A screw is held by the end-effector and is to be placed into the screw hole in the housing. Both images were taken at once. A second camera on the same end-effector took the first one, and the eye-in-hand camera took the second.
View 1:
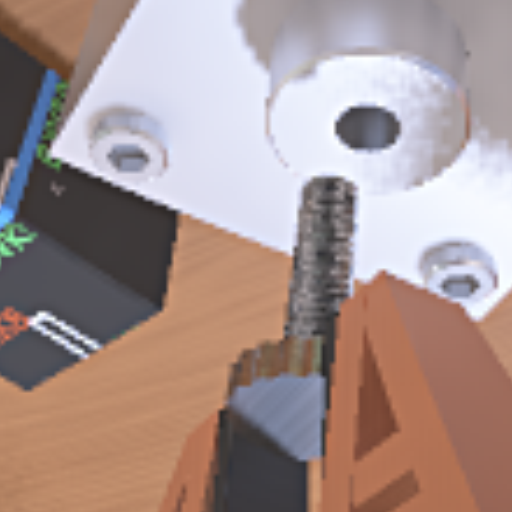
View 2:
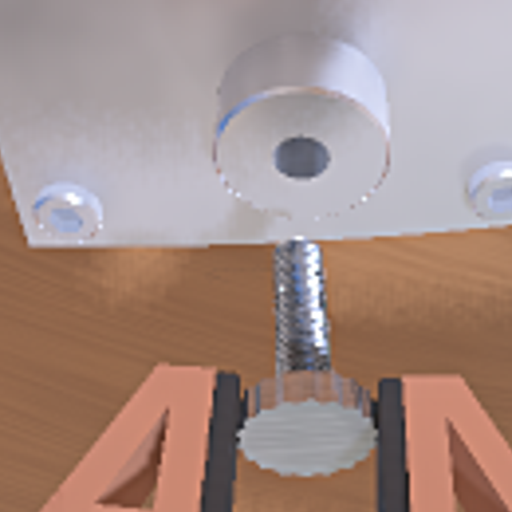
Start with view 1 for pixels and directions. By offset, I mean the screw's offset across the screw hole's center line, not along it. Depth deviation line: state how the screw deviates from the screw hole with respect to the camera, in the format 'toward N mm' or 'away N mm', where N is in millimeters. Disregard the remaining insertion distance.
toward 1.8 mm
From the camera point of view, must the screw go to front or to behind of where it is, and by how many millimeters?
To behind, 1.8 mm
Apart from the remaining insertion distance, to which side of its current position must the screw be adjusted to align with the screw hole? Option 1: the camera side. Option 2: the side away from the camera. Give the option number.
2
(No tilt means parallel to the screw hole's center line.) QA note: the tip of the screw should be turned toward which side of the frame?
Left
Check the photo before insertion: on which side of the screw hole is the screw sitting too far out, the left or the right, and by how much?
The left, 2.4 mm
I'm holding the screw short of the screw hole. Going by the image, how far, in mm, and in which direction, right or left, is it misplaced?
2.4 mm, left
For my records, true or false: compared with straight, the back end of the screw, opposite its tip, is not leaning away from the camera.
False
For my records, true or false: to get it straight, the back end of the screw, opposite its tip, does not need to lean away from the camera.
True
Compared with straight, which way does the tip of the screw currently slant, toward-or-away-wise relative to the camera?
Toward the camera
